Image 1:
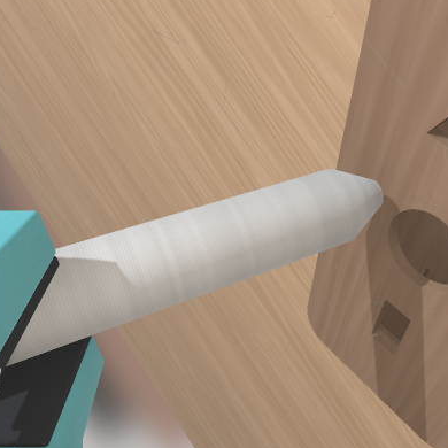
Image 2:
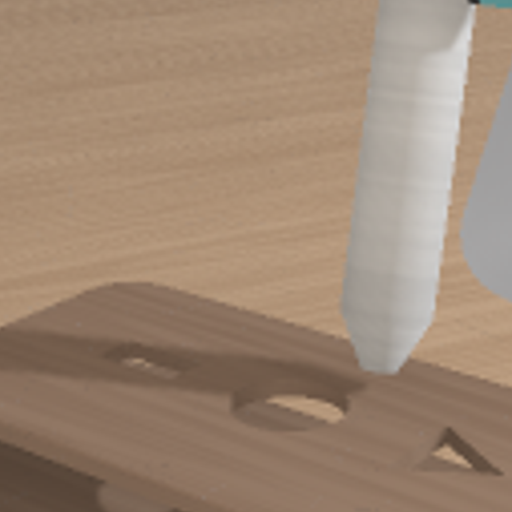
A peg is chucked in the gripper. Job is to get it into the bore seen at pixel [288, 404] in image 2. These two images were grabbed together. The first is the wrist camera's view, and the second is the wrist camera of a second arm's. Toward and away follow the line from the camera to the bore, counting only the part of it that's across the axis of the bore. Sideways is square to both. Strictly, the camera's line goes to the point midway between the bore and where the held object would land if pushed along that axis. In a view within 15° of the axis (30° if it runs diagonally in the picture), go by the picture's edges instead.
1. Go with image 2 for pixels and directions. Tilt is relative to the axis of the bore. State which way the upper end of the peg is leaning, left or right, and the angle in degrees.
Right, 6.5 degrees
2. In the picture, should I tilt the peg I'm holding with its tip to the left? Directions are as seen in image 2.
No
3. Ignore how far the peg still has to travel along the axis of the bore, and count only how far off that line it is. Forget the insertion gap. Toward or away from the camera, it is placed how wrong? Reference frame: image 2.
Too far away from the camera
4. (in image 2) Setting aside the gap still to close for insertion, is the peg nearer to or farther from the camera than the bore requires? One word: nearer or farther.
farther
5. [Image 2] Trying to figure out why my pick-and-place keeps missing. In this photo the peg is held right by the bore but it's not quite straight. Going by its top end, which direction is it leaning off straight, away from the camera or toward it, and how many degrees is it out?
Away from the camera, 12.3°
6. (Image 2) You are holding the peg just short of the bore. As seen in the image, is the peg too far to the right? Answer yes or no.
Yes
